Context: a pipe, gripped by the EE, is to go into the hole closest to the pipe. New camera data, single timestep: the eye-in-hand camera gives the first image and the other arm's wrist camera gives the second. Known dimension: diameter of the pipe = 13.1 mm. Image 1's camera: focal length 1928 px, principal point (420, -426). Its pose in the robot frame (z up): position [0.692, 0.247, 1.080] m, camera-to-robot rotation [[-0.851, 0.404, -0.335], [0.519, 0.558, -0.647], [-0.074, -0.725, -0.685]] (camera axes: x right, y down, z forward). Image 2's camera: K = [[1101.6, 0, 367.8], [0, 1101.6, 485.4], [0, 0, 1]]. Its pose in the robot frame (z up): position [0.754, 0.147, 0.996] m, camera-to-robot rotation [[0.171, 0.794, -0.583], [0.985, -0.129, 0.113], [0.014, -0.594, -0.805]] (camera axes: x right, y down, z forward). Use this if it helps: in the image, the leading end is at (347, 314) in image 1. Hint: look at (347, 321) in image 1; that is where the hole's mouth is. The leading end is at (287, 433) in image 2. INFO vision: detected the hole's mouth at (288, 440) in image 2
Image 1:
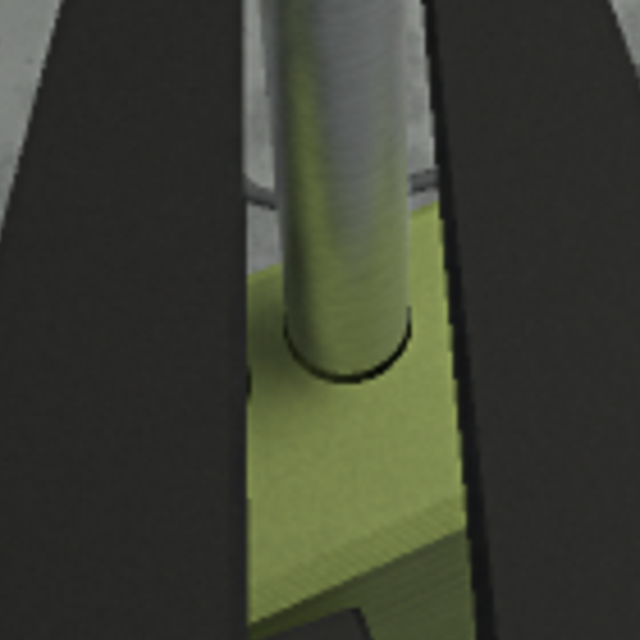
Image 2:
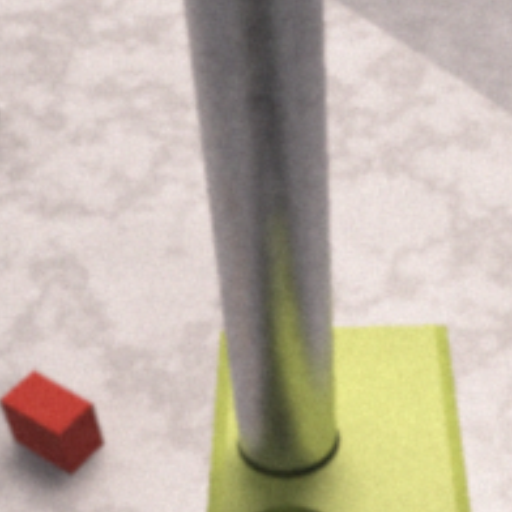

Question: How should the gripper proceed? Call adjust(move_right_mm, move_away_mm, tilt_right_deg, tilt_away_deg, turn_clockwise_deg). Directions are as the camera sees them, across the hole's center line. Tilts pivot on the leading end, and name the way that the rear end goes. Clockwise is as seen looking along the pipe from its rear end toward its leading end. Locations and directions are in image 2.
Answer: adjust(0.1, 0.0, 0, 0, 0)
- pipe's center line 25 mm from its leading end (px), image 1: (341, 185)
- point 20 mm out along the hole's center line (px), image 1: (343, 221)
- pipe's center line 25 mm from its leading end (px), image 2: (275, 282)
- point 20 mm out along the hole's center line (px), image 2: (279, 324)
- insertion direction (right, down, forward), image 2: [0.00, 0.66, 0.75]
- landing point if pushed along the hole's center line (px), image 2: (287, 440)
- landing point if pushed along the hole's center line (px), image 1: (347, 320)
